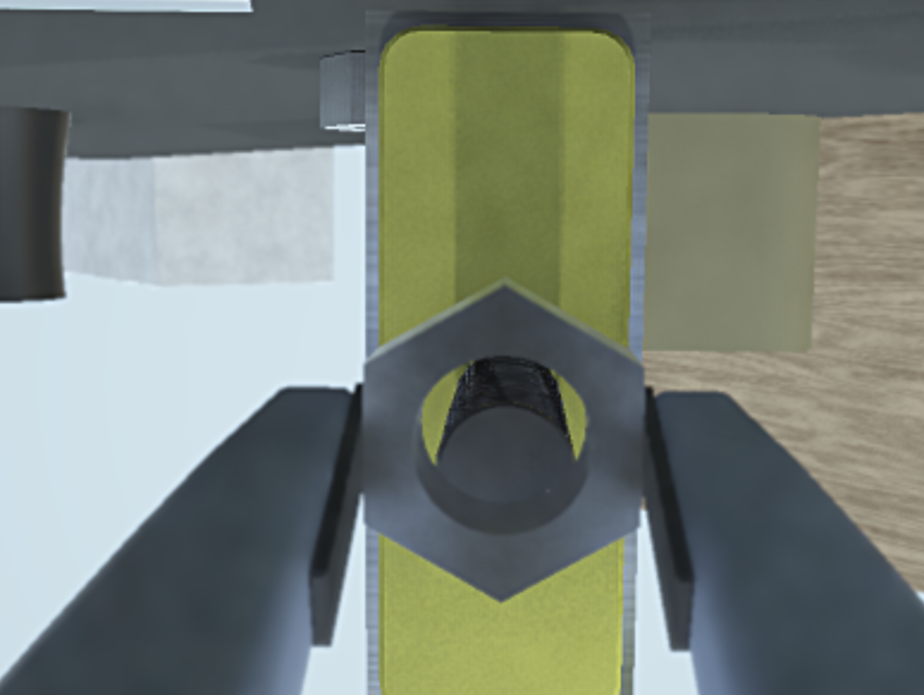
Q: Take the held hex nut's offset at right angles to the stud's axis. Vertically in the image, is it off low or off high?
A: High

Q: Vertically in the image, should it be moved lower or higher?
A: Lower
